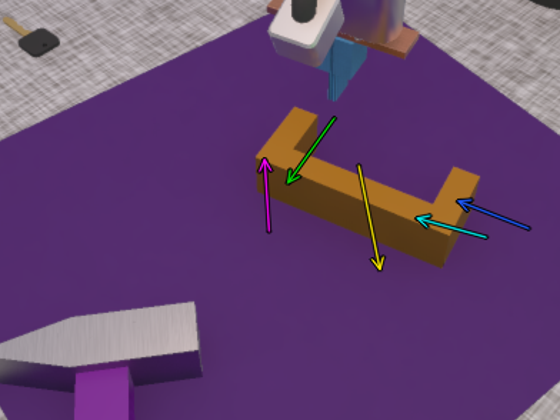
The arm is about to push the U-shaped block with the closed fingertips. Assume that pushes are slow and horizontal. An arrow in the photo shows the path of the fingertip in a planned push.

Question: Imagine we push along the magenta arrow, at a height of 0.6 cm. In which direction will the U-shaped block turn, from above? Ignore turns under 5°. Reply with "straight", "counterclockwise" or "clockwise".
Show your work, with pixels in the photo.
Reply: The push goes from [269, 231] to [264, 159].
In the photo, it goes mostly up.
The center of mass is at [359, 193]. Projected to the push's height, it's at [358, 203].
The push's line passes left of the center of mass.
Pushing up, left of the center of mass, turns it clockwise.
Answer: clockwise
